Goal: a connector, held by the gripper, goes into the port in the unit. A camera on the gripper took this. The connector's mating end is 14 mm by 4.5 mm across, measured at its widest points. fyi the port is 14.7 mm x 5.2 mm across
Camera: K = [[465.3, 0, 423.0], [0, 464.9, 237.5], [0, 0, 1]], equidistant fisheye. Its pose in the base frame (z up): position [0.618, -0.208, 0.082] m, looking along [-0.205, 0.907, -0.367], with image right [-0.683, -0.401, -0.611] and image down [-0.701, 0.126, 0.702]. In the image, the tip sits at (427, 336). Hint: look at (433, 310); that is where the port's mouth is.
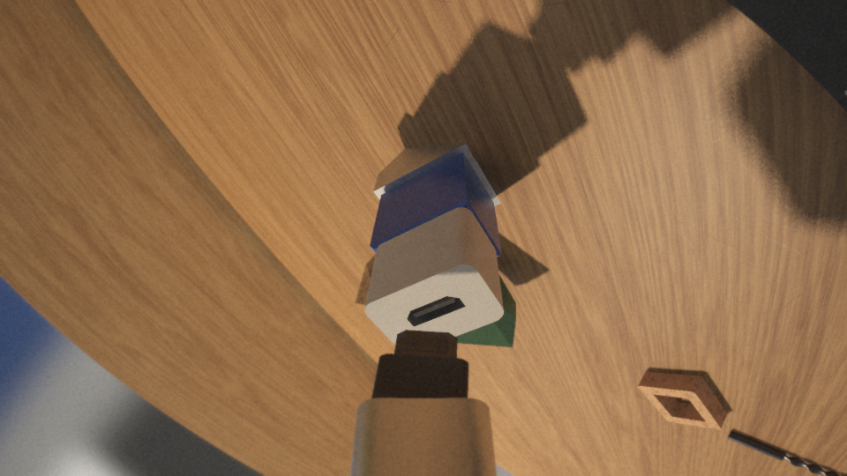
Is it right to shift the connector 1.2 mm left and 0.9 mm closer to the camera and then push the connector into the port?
Not yet. That move goes the wrong way. Swing the connector's tail end 2.7 deg right, pivoting on its tip. Twist it 31.2 deg counterclockwise, as seen from its tail end. Move the connector 1.2 mm right and 0.9 mm closer to the camera. Then slide it straight in.
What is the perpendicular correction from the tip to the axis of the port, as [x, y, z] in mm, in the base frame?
[-0.3, -1.1, -1.0]
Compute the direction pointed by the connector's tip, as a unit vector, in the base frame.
[0.21, 0.60, -0.77]
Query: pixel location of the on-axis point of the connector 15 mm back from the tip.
(421, 390)
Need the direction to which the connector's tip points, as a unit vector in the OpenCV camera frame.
[0.09, -0.61, 0.79]
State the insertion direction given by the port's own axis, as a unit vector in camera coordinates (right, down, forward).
[0.04, -0.59, 0.81]
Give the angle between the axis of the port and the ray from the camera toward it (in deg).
44.9 deg
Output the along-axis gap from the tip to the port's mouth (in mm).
7.9 mm
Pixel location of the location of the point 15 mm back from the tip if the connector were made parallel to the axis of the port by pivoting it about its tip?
(425, 389)
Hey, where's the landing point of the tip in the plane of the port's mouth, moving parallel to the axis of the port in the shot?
(428, 312)
